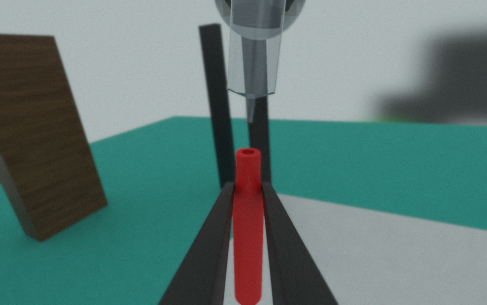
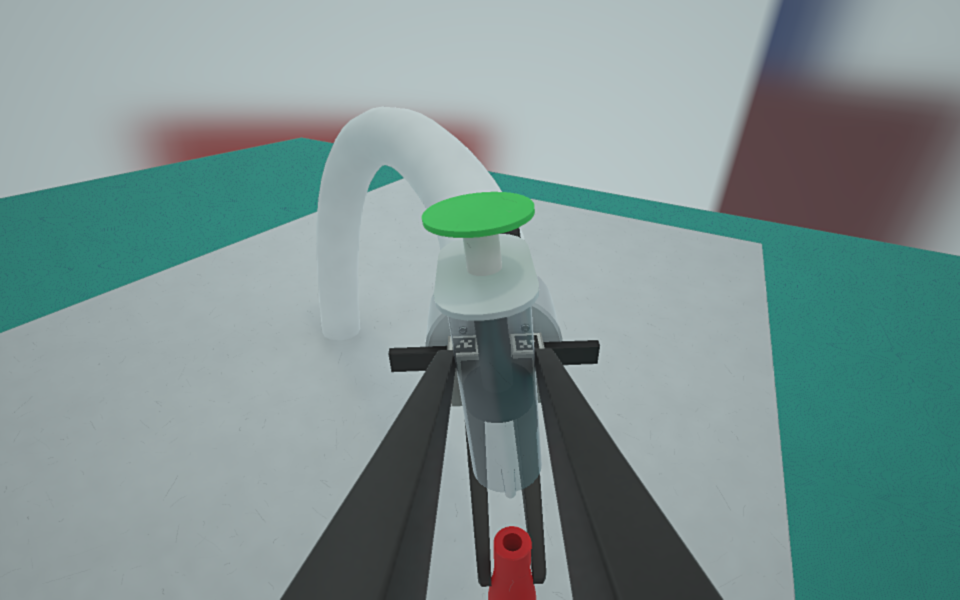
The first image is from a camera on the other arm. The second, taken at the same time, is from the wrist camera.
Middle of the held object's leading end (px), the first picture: [248, 121]
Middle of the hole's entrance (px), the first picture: [248, 152]
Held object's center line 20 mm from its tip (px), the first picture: [252, 77]
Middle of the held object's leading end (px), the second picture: [510, 493]
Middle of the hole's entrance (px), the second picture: [512, 542]
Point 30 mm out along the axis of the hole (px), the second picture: [512, 479]
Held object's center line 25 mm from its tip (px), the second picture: [504, 438]
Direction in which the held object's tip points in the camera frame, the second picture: [0.10, 0.86, 0.49]
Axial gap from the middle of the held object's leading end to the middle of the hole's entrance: 17 mm
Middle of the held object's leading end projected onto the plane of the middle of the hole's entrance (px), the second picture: [510, 528]
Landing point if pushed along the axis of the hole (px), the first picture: [248, 155]

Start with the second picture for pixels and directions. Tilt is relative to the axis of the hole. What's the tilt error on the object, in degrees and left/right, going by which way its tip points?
5° right

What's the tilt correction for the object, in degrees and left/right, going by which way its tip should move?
5° left

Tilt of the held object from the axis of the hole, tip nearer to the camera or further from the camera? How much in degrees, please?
1° further

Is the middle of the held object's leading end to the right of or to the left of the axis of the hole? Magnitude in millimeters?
1 mm left

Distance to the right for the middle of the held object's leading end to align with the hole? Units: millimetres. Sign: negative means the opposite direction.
+1

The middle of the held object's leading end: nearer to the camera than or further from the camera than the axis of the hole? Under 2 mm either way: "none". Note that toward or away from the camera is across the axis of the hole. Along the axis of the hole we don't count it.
Further

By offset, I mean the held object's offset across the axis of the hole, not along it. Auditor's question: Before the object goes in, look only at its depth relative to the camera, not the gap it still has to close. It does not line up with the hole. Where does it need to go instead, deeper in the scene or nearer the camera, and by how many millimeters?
Nearer the camera, 5 mm

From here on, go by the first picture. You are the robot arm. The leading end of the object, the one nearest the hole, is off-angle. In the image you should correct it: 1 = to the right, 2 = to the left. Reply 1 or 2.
1
